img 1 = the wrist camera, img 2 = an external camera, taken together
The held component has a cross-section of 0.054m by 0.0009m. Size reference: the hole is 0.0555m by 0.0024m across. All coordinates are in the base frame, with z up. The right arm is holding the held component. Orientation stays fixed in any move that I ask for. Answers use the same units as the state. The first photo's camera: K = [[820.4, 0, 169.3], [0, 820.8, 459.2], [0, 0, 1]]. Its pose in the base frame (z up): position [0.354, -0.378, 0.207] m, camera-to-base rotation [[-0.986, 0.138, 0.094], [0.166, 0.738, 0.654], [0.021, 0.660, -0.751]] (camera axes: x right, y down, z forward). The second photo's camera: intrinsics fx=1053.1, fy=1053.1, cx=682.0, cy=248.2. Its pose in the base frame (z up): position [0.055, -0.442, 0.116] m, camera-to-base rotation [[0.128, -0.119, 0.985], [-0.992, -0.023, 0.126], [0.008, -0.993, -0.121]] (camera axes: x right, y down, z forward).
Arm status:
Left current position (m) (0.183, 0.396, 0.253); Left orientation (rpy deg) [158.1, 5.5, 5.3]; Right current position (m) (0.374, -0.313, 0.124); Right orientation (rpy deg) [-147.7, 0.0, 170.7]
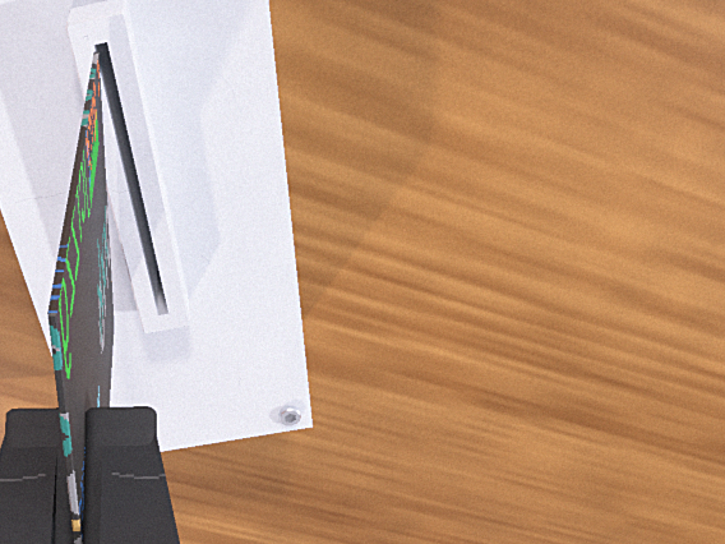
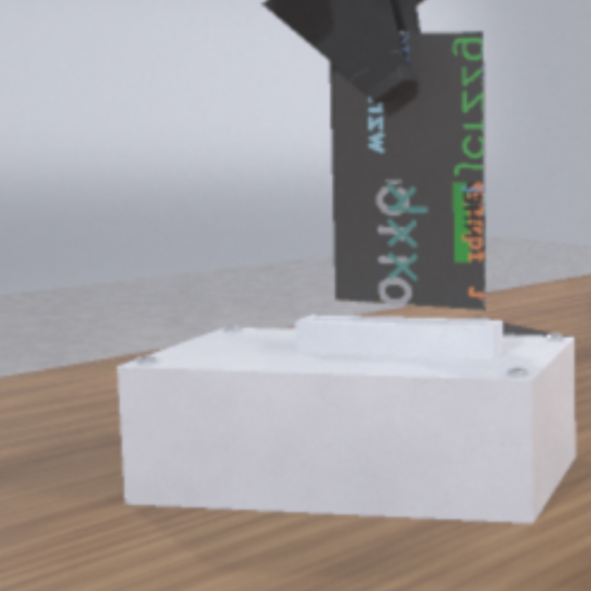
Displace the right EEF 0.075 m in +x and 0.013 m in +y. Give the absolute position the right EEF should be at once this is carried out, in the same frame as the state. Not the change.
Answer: (0.449, -0.300, 0.124)
